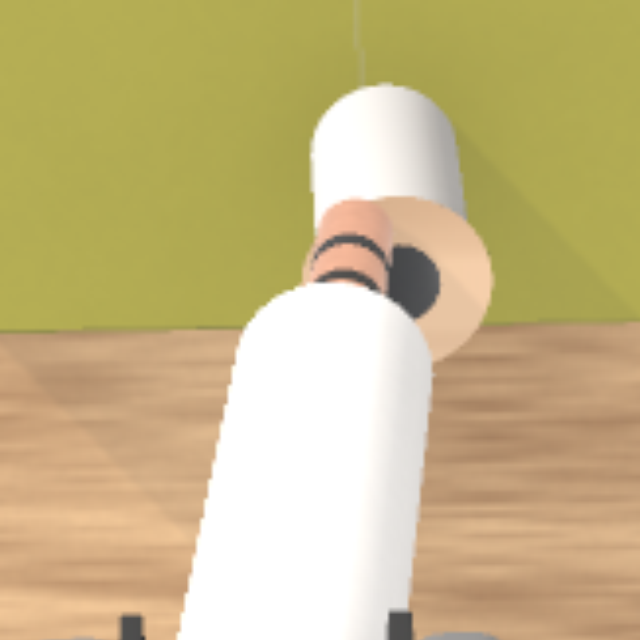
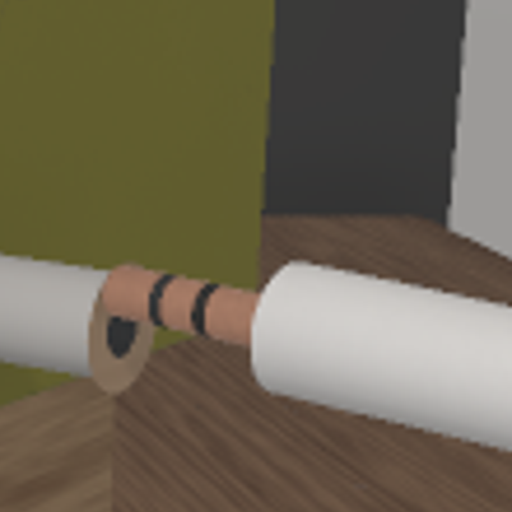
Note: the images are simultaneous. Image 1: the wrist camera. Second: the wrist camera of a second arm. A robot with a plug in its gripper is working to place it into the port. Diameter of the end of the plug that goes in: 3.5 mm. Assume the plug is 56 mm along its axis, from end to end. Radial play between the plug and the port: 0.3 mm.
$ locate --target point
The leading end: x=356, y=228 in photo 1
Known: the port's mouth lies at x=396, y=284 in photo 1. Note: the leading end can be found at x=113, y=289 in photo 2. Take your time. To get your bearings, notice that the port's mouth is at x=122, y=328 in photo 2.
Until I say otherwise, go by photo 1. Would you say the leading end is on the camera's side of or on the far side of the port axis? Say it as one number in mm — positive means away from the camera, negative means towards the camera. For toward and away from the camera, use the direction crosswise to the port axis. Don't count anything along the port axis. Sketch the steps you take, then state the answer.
Photo 1: leading end at x=356, y=228, port at x=396, y=284
Photo 2: leading end at x=113, y=289, port at x=122, y=328
Let g be the gap along the axis, d the offset away from photo 1's camera, and s the offset to the right in photo 1
s ≈ -1.6 mm
In photo 1 it looks -2.8 mm out along the axis: 0.44 g + 0.9 d + 0.01 s = -2.8
In photo 2 it looks -1.1 mm out along the axis: 0.87 g + 0.17 d + 0.47 s = -1.1
Solving: g = 0.2 mm, d = -3.2 mm
Final answer: -3.2
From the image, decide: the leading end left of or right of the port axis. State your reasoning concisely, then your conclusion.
Leading end at x=356, y=228, port at x=396, y=284
Gap along the axis ≈ 0.3 mm
Pushed straight in, it lands at x=356, y=225
Its miss has a component of 34.8 px left
Scale that way ≈ 21.39 px/mm
Offset = 34.8 / 21.39 = 1.6 mm
Final answer: left
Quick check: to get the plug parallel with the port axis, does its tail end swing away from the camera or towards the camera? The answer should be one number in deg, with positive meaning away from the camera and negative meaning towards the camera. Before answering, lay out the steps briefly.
If it were straight, the plug would be seen about 25° from end-on
It's seen about 26° from end-on
Its tail end leans 26 - 25 = 1° away from the camera, so its leading end points towards the camera
Final answer: -1
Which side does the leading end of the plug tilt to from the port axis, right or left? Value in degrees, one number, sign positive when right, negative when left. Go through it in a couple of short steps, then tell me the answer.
Leading end at x=356, y=228
30 mm back along its center line: x=303, y=565
If it were straight, that would be at x=382, y=554
The difference has a component of 79.8 px left
At about 25.39 px/mm, that's 79.8 / 25.39 = 3.1 mm
Its tail end leans asin(3.1 / 30) = 6° that way, so its leading end points right
Final answer: 6
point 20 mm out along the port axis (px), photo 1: x=417, y=492
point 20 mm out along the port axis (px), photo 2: x=389, y=375
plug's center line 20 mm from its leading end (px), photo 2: x=368, y=345
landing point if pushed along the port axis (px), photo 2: x=109, y=288
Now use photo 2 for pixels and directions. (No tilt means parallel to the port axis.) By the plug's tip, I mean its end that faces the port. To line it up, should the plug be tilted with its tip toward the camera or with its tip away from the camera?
Tilt it 6° with its tip toward the camera.
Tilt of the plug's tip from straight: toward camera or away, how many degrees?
Away, 6°
